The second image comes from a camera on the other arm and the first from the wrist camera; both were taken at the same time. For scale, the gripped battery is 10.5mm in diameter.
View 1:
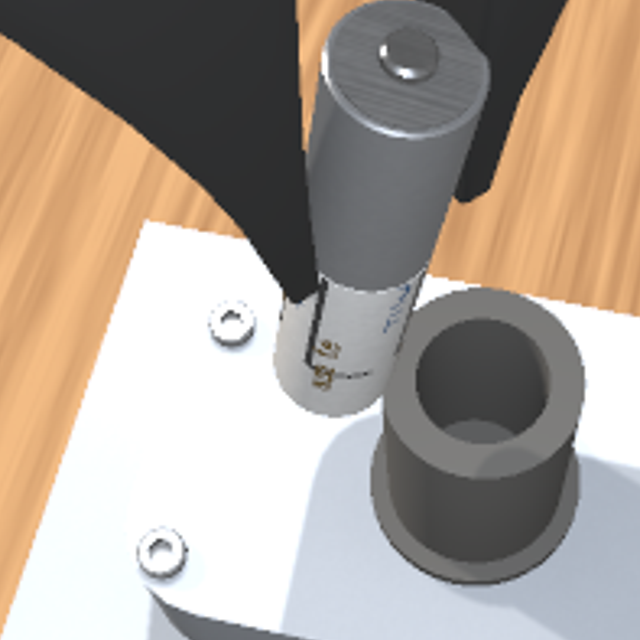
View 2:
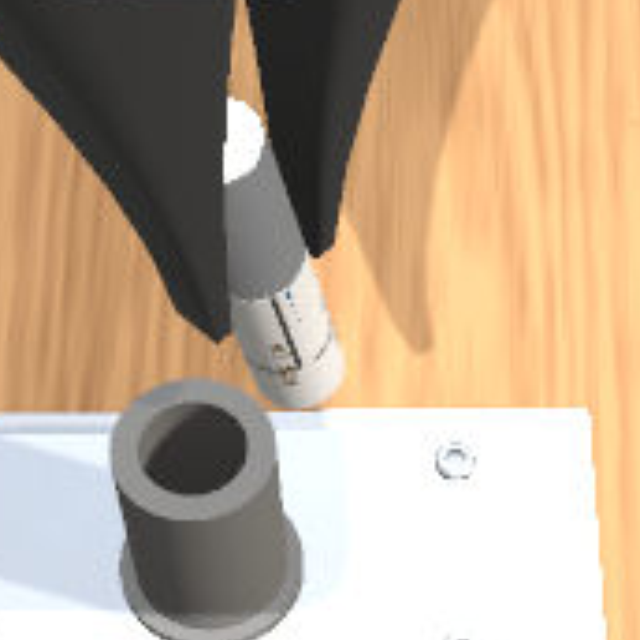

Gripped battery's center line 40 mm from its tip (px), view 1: [398, 100]
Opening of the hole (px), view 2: [193, 448]
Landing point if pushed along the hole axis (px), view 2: [303, 411]
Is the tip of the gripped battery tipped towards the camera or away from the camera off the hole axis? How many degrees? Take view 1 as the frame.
Towards, 1°
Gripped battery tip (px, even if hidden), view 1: [332, 363]
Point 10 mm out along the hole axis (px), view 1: [486, 335]
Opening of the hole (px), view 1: [483, 380]
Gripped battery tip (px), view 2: [300, 370]
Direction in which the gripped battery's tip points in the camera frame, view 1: [-0.16, 0.46, 0.87]
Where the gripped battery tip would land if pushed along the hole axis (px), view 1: [338, 400]
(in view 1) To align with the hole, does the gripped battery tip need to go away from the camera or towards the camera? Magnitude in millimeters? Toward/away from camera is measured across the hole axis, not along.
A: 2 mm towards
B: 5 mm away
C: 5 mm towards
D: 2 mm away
D
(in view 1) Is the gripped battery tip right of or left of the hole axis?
Left
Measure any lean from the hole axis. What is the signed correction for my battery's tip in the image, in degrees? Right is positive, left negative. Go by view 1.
9°
